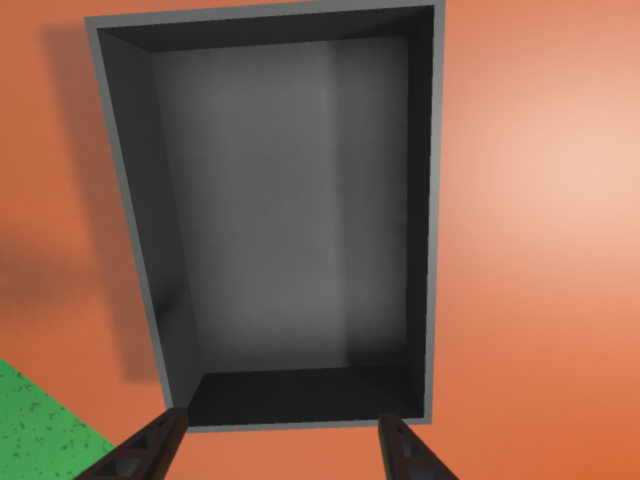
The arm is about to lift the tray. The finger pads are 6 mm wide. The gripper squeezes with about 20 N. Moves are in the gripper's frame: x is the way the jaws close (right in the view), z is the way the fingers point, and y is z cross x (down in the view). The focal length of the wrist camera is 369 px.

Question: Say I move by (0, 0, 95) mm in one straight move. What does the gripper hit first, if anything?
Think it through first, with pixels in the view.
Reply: Path of the gripper's tip: (283, 419) to (302, 285)
Height above the table: 113 mm to 18 mm
Nothing is in the way.
Answer: Nothing

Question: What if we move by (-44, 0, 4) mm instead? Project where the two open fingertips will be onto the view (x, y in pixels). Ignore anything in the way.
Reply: (44, 402) and (226, 406)

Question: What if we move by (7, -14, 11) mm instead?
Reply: (220, 351) and (399, 356)
